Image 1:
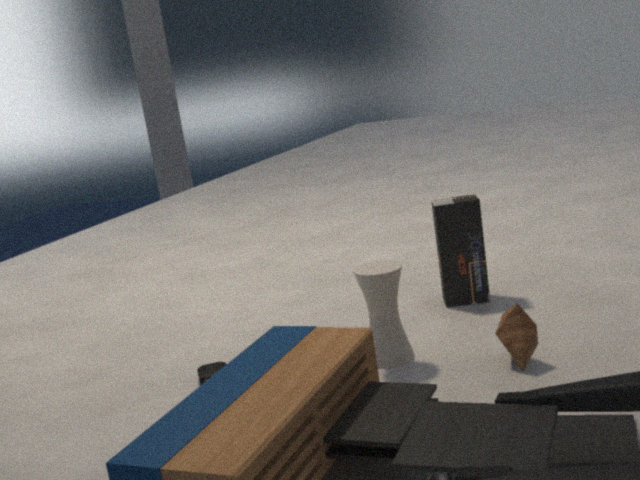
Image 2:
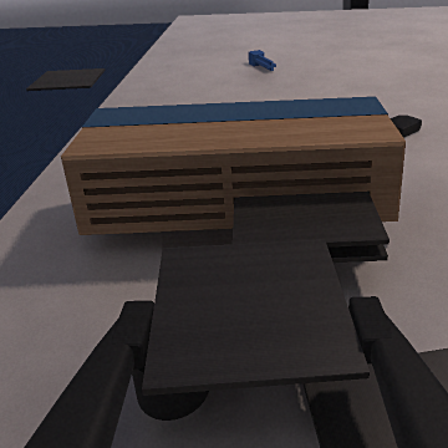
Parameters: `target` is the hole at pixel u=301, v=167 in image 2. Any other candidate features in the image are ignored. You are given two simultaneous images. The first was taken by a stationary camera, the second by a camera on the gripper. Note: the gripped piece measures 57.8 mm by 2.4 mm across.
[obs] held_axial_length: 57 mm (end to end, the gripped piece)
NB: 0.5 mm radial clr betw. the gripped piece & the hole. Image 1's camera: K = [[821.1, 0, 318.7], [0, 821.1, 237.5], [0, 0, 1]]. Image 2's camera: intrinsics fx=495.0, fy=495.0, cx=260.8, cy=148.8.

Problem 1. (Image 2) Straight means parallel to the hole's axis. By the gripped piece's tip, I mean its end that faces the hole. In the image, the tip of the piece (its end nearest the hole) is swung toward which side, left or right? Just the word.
left
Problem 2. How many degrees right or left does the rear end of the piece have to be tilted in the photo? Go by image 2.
4° left.
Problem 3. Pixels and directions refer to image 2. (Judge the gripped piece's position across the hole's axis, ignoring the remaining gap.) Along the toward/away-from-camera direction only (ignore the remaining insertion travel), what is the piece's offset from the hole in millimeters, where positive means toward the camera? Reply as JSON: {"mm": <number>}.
{"mm": -9.4}
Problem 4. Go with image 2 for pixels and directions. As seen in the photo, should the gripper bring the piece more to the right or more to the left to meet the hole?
It should bring it more to the right.
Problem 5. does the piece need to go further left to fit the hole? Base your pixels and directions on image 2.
no
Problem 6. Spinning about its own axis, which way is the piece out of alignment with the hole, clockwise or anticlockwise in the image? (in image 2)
It's out clockwise.
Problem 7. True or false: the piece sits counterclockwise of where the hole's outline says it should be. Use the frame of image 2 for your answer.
False.
